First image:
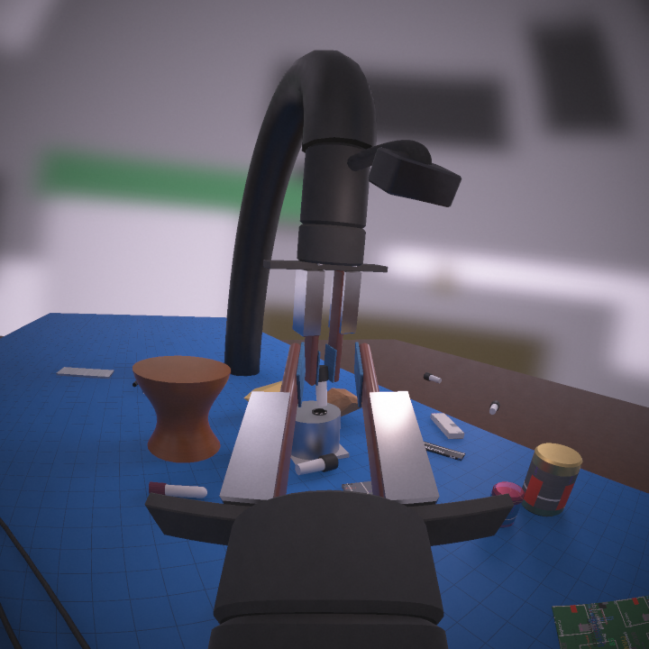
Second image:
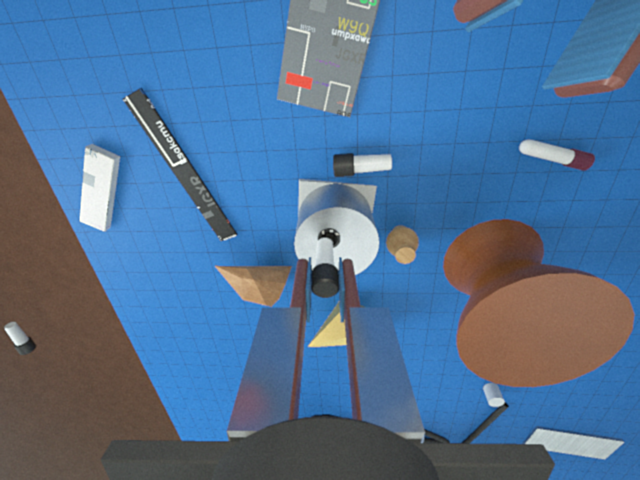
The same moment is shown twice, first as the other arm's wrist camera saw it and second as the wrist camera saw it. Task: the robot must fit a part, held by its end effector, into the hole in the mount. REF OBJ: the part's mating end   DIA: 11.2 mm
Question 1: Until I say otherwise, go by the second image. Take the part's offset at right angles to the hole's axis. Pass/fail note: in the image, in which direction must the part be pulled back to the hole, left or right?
Right
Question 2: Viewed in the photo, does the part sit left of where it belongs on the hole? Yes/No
Yes
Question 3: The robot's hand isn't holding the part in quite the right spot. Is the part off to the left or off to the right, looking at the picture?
It's off to the left.
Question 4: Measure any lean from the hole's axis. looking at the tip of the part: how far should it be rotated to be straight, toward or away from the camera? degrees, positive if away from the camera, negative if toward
+9°
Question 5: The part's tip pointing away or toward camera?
toward
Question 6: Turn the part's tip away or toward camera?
away
